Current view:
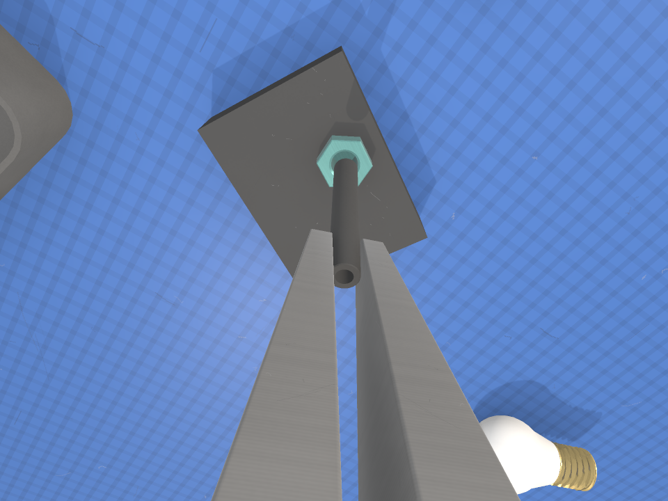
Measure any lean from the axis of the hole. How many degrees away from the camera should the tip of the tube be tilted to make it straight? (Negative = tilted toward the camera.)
8.4°

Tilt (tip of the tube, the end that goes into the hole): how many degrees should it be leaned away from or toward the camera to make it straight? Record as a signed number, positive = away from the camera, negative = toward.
8.4°

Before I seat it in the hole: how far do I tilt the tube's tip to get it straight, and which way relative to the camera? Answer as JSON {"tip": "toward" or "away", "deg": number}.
{"tip": "away", "deg": 8.4}

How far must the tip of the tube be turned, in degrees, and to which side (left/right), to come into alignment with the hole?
1.7 degrees, left

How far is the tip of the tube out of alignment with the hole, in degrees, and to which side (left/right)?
1.7 degrees, right

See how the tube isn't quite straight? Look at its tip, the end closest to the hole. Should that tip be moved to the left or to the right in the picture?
Left

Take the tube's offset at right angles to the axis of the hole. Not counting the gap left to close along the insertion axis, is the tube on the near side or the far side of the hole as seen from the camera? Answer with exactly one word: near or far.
near
